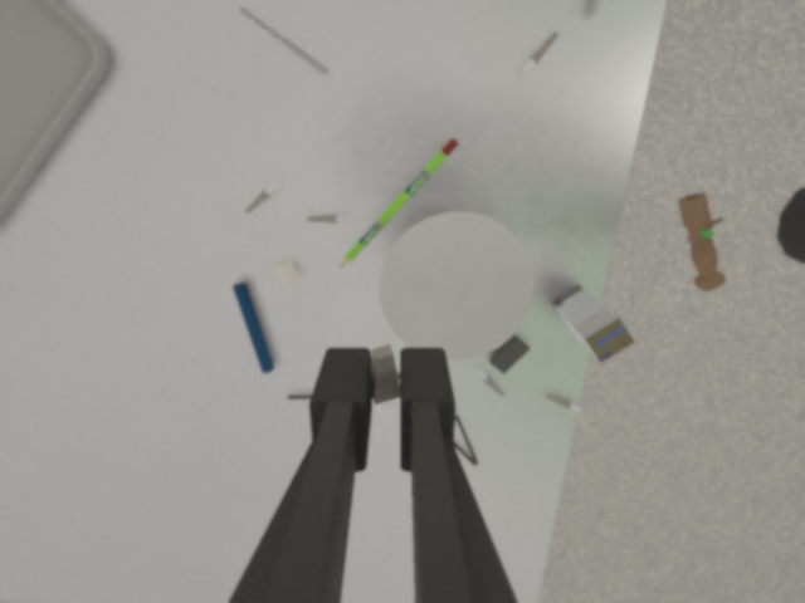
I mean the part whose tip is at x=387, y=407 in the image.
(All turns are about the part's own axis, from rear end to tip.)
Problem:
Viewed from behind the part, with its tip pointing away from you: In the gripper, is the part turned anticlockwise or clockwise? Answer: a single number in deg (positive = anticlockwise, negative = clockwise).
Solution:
+18
